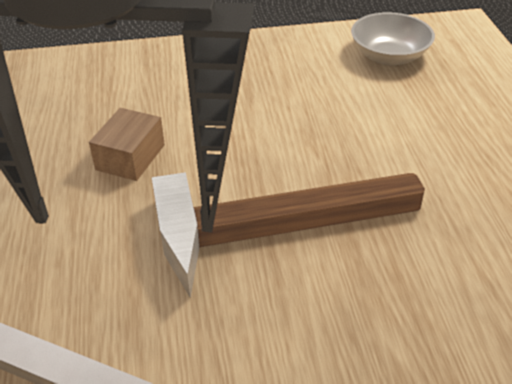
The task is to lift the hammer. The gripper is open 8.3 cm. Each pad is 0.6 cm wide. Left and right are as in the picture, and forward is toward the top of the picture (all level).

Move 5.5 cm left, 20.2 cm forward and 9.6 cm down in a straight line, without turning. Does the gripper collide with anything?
No
